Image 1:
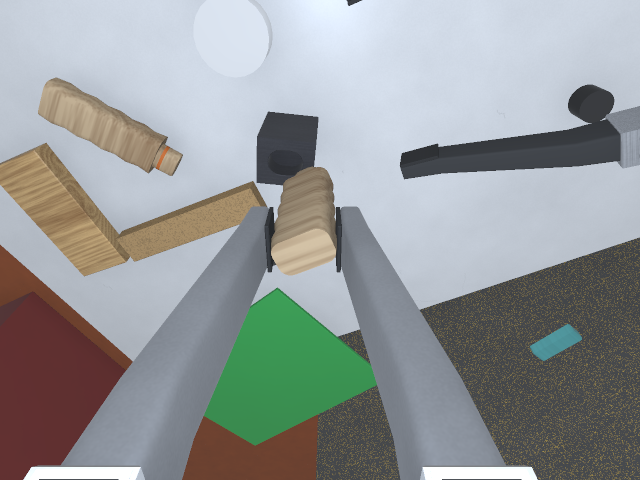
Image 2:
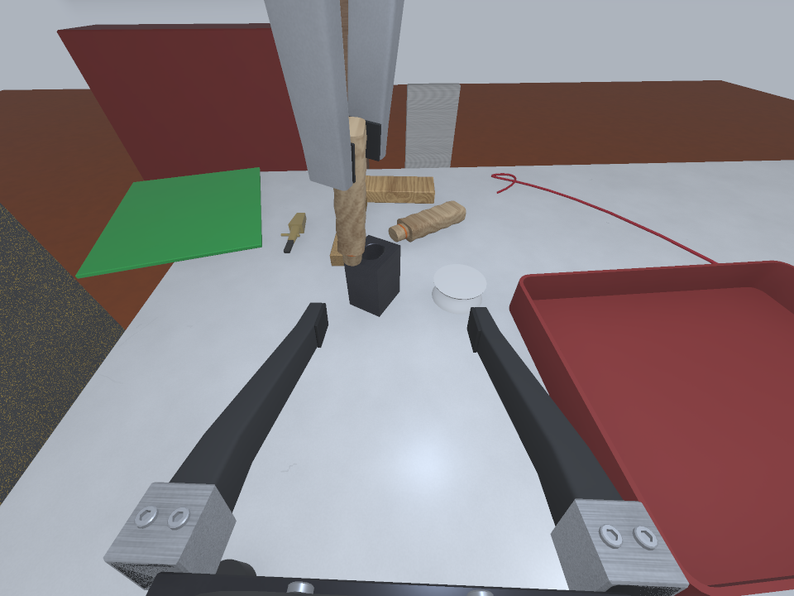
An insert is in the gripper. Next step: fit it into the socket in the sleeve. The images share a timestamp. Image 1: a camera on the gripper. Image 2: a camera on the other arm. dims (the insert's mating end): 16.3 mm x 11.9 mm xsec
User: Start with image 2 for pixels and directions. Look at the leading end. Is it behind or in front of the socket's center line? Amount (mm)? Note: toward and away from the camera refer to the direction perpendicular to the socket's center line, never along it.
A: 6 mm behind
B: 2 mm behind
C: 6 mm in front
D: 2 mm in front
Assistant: C

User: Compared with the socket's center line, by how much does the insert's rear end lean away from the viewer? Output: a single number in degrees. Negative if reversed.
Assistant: -4

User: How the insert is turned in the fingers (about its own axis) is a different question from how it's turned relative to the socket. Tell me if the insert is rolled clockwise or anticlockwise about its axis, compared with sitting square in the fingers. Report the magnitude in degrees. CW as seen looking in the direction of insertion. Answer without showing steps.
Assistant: 24 degrees anticlockwise

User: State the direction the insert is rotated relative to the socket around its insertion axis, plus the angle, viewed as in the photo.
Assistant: counterclockwise, 29°

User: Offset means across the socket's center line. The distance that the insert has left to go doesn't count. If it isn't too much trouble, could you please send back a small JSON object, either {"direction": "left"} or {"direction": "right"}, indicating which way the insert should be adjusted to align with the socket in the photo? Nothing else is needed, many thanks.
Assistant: {"direction": "right"}

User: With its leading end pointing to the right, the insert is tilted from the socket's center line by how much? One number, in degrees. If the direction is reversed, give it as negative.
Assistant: -4

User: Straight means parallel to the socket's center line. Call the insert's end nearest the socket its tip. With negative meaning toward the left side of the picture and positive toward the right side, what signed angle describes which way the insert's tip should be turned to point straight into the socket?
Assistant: +4°

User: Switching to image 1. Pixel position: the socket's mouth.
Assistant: (285, 163)

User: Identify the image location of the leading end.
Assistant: (308, 178)

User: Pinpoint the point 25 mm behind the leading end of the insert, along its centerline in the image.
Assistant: (307, 196)

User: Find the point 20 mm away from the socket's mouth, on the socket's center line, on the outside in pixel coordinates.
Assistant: (281, 180)

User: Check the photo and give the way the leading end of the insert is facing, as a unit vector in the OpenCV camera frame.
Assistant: [0.00, -0.48, 0.88]

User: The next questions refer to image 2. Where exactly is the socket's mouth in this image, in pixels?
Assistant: (372, 251)

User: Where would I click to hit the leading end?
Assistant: (352, 257)

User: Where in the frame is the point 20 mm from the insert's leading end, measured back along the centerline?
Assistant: (351, 232)

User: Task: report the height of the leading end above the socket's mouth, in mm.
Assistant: 1

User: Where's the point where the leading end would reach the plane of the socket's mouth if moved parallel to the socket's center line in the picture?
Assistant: (352, 258)

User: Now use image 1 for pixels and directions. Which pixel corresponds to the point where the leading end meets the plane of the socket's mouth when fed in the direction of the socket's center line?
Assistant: (308, 177)

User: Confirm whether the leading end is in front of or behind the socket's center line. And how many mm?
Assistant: 6 mm behind

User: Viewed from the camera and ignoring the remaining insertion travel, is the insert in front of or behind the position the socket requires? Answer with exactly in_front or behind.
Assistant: behind
